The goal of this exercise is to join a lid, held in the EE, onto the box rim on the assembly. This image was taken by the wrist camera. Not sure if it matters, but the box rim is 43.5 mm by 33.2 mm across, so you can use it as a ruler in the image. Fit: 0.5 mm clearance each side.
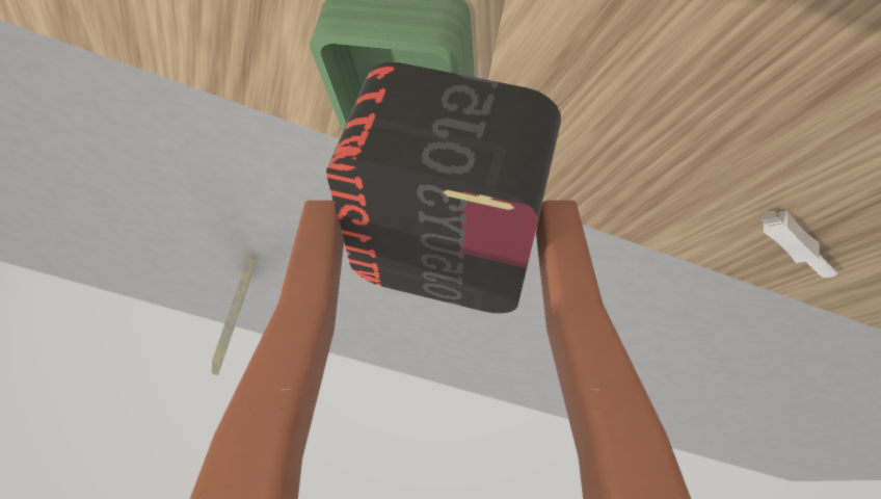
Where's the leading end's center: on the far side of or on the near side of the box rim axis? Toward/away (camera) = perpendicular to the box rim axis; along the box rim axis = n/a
Near side

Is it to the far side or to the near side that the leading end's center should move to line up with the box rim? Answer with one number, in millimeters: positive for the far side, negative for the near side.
13.2

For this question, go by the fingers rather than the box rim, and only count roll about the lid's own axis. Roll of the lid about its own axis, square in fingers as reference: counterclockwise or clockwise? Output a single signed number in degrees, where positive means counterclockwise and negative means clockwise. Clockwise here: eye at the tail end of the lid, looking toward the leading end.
0.2

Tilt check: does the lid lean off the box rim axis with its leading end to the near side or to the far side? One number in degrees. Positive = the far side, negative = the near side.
4.4

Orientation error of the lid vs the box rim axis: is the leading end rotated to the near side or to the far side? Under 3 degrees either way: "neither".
Far side

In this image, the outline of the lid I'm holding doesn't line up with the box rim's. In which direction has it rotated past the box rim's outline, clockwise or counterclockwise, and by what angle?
Clockwise, 3.9°.

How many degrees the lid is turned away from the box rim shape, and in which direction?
3.9° clockwise

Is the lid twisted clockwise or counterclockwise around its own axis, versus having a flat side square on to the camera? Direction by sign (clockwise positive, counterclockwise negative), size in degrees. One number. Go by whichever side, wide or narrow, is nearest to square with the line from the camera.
-9.4

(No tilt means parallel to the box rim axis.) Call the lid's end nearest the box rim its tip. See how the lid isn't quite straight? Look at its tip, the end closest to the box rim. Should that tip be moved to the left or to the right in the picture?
Left

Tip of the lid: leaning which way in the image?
Right

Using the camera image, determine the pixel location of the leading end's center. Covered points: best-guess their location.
(460, 155)

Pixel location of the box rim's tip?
(394, 103)

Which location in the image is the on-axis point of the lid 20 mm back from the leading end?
(435, 233)

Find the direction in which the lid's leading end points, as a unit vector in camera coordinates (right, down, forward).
[0.26, -0.84, 0.47]

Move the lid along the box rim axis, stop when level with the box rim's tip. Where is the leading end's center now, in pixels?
(475, 89)

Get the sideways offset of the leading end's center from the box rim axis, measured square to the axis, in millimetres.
21.7 mm
